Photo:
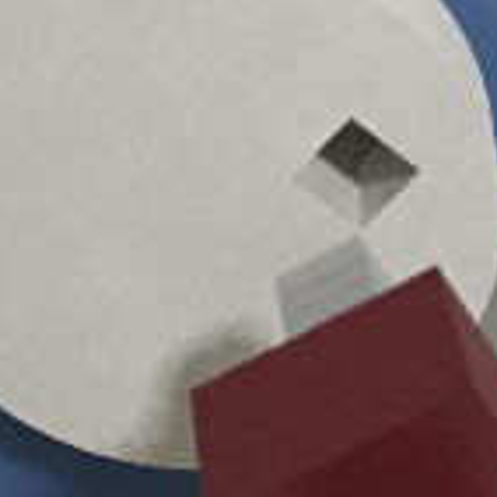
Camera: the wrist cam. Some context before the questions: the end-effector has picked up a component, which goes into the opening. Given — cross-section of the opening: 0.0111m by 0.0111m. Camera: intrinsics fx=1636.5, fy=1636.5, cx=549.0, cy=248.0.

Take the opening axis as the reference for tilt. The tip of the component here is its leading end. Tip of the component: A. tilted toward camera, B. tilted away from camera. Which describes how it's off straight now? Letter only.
A
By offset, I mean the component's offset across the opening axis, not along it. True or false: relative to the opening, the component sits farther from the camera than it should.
False
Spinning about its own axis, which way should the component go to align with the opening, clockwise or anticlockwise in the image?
It should go anticlockwise.
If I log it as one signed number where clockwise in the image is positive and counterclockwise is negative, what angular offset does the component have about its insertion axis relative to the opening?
21°
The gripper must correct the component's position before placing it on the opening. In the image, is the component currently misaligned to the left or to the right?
To the left
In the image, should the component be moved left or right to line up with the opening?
Right
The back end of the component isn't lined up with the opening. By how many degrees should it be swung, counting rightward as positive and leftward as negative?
-8°
